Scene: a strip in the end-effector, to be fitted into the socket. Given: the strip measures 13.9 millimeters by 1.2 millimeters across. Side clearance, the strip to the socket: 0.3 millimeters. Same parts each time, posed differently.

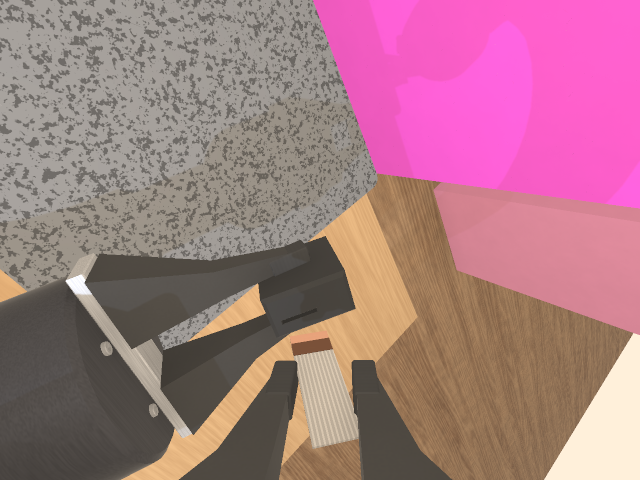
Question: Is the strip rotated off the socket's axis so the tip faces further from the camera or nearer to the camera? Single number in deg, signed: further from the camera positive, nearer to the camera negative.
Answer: 0
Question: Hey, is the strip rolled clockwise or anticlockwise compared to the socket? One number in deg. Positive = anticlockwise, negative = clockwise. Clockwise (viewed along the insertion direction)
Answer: -14
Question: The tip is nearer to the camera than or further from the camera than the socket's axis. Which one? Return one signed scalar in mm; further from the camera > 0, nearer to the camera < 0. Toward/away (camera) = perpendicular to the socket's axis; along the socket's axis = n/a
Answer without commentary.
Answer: 0.9
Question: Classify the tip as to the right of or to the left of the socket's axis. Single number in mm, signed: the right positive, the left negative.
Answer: 1.4
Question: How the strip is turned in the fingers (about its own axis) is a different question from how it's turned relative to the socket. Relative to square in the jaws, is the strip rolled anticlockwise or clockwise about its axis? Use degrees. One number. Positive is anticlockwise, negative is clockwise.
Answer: -2
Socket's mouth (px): (299, 316)
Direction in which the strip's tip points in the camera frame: [-0.21, -0.41, 0.89]

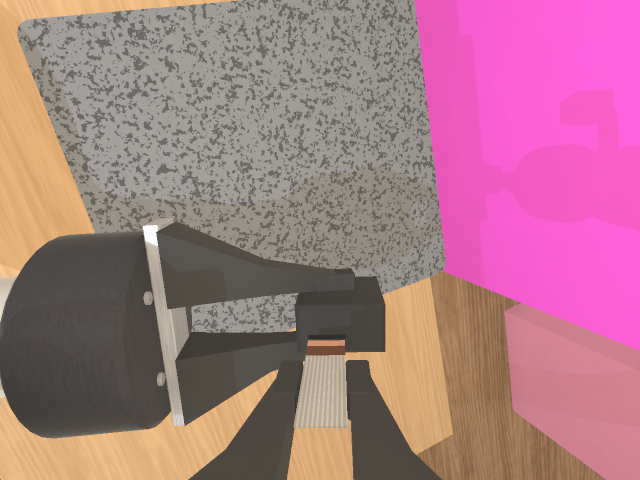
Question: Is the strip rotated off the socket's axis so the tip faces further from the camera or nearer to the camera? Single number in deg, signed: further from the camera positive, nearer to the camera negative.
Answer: 0
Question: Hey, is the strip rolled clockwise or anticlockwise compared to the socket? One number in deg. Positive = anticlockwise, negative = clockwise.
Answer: 0
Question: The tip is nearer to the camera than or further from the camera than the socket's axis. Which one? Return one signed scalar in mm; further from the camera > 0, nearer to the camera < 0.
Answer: 0.0
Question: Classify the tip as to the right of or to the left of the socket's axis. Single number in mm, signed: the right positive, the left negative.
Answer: 0.0
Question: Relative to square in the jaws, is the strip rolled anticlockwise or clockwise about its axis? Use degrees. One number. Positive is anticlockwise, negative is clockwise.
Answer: 0
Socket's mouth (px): (326, 337)
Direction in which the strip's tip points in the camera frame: [0.05, -0.22, 0.97]

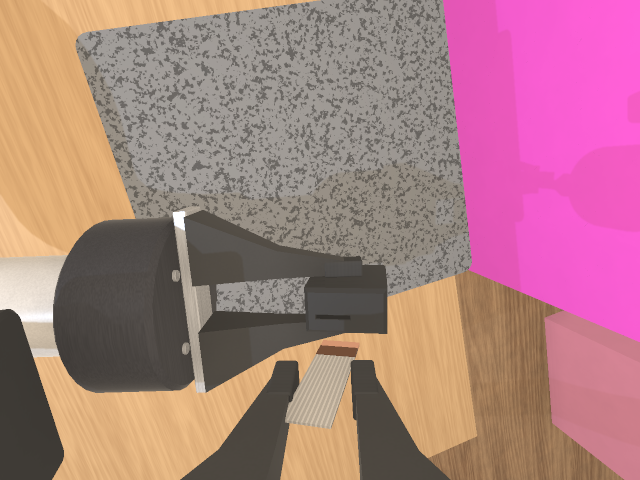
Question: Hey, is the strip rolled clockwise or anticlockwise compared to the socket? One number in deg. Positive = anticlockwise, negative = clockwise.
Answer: 2
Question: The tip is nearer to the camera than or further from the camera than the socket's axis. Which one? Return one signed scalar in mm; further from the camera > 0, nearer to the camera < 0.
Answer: 1.3
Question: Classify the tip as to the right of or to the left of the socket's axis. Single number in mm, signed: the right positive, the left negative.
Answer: 5.5
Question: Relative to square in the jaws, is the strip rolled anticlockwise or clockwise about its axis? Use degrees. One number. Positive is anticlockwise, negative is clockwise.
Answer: 2
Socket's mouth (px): (332, 317)
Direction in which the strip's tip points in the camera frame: [0.27, -0.21, 0.94]

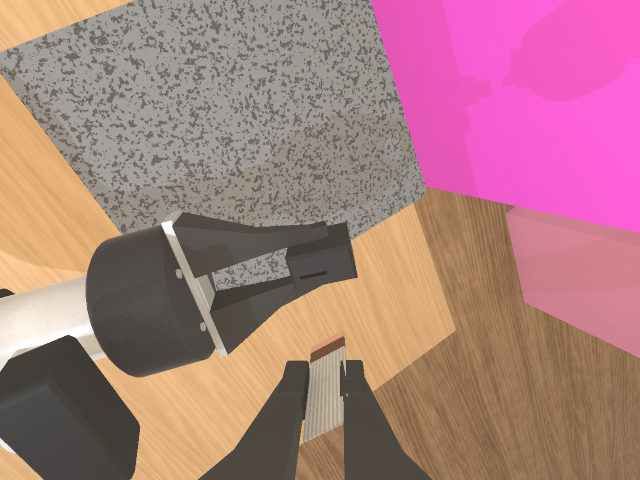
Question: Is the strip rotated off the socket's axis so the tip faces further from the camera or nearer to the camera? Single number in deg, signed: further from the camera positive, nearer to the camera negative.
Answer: 8
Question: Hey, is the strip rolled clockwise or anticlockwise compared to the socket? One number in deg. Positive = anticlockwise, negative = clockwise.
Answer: 18
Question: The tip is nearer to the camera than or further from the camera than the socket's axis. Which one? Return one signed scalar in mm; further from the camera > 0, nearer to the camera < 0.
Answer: -3.6
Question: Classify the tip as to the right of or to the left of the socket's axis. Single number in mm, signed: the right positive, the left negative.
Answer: 7.0
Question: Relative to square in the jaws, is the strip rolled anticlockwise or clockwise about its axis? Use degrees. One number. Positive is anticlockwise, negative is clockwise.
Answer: 29
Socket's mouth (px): (313, 275)
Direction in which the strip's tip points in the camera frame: [0.03, -0.26, 0.96]
